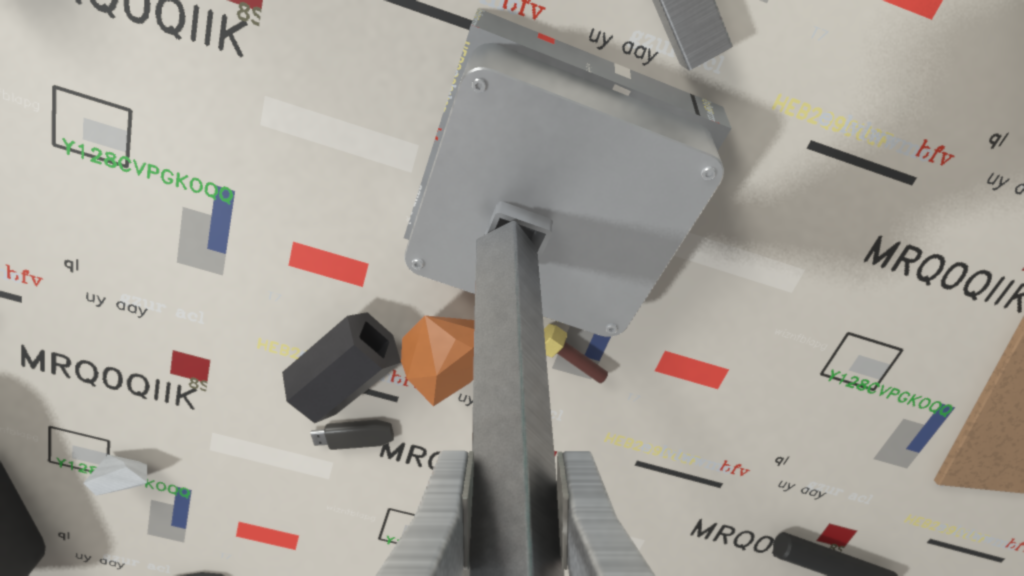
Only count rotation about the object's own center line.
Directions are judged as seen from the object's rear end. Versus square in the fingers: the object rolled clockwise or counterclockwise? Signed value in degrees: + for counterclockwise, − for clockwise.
31
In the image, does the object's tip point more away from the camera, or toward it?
away
